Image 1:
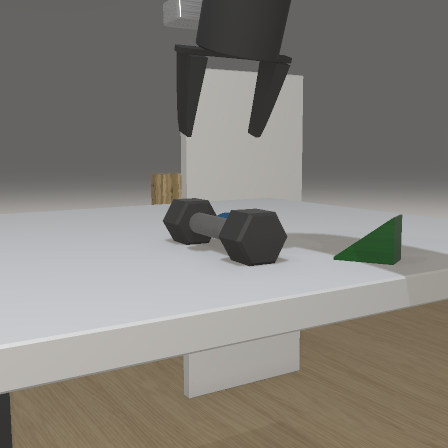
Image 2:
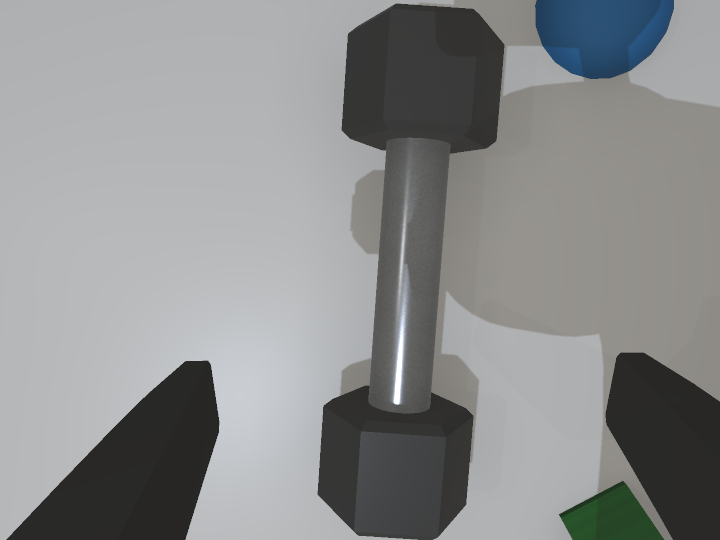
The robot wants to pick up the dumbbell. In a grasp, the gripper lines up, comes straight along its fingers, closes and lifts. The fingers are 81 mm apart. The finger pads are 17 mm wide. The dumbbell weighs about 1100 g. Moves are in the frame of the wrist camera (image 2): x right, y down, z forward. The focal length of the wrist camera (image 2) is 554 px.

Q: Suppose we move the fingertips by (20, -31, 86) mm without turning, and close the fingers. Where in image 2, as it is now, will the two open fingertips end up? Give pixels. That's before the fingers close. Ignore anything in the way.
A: (334, 253) and (558, 249)

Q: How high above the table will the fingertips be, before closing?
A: 37 mm

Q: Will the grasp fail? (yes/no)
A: yes

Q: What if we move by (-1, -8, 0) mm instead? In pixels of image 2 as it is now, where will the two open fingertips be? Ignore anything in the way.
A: (210, 356) and (605, 349)

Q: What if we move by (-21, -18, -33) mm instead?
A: (12, 322) and (571, 312)

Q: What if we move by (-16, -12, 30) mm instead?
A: (183, 323) and (495, 317)

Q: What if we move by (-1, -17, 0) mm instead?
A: (209, 308) and (604, 301)
